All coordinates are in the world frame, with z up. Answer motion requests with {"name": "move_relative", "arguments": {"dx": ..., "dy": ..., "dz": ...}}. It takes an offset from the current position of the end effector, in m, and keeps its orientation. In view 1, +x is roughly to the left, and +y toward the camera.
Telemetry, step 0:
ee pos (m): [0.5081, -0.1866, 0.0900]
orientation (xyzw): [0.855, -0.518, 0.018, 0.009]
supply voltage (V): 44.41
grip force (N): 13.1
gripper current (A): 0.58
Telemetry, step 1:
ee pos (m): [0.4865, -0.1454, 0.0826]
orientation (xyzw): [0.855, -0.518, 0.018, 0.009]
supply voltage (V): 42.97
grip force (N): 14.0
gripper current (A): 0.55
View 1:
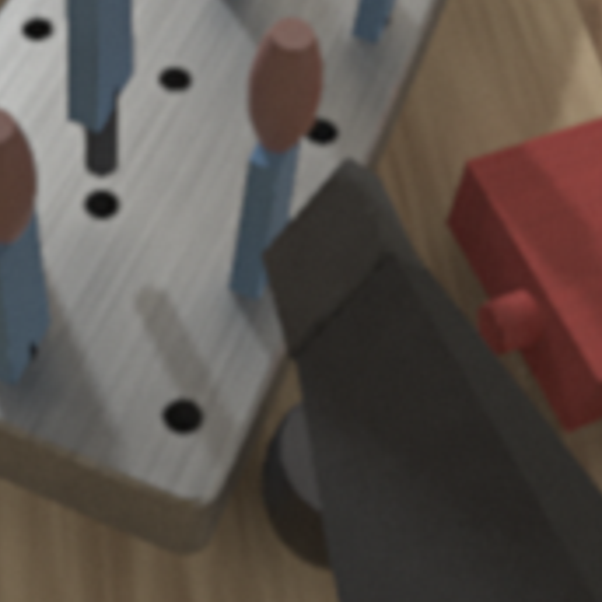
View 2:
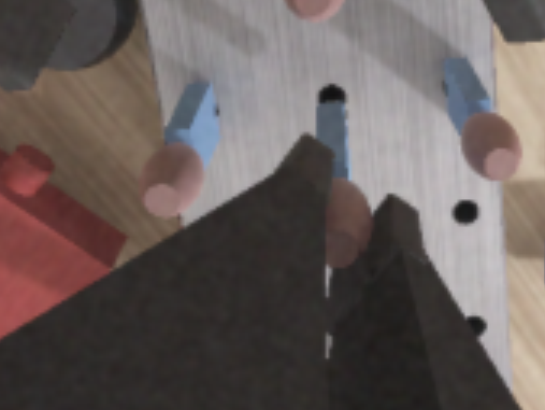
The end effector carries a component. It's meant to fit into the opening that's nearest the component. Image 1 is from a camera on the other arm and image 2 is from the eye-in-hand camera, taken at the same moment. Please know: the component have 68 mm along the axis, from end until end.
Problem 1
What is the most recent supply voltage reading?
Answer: 42.97 V

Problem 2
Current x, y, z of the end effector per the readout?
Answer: [0.4865, -0.1454, 0.0826]

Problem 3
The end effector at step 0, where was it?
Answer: [0.5081, -0.1866, 0.0900]

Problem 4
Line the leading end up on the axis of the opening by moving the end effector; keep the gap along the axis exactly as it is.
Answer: {"name": "move_relative", "arguments": {"dx": 0.0000, "dy": 0.0002, "dz": 0.0000}}
